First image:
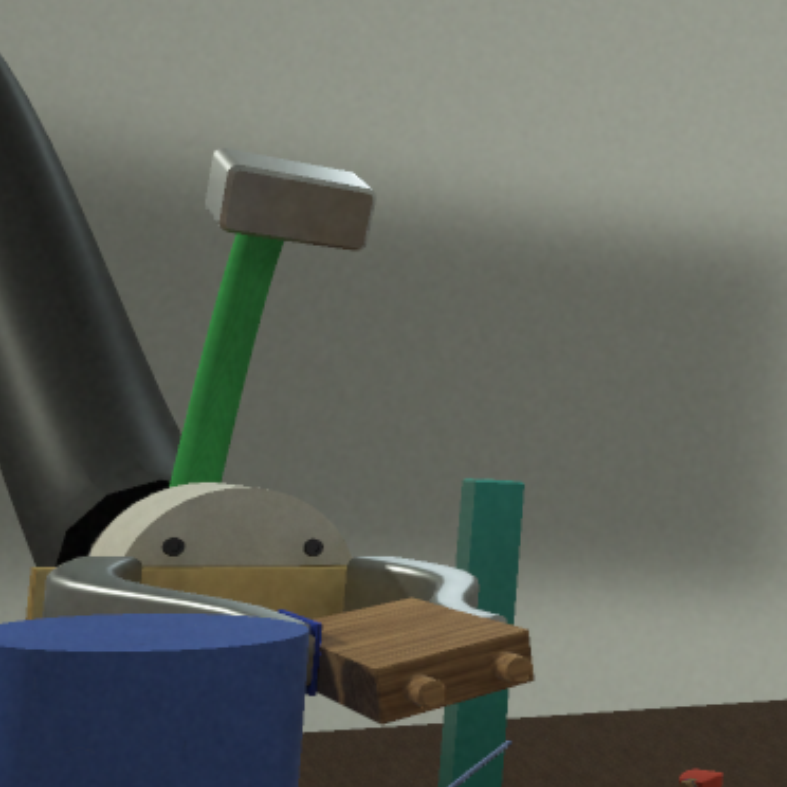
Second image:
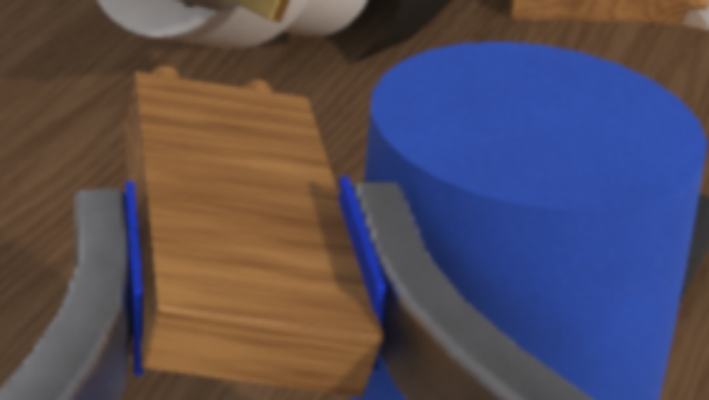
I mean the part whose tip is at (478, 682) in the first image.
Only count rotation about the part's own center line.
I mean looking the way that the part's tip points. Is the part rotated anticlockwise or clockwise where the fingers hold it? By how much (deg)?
Clockwise, 11°
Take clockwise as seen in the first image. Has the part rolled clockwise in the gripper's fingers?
No
